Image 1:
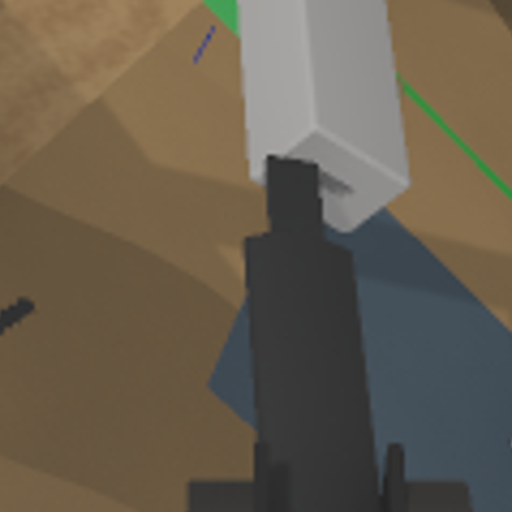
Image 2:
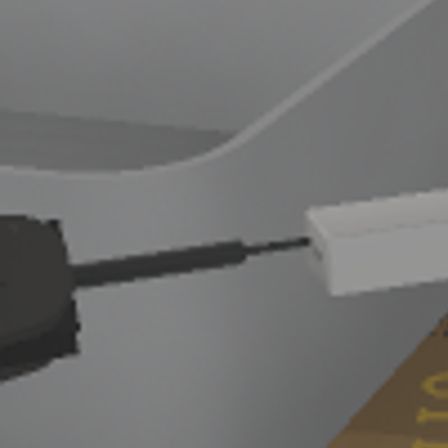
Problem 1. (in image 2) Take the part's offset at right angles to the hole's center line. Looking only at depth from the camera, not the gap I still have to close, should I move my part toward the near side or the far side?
Toward the near side.

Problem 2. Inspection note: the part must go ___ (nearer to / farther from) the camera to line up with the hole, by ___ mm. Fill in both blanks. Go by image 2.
Nearer to, 4.1 mm

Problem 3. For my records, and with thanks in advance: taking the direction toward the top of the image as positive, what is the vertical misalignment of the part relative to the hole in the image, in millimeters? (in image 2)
+1.5 mm
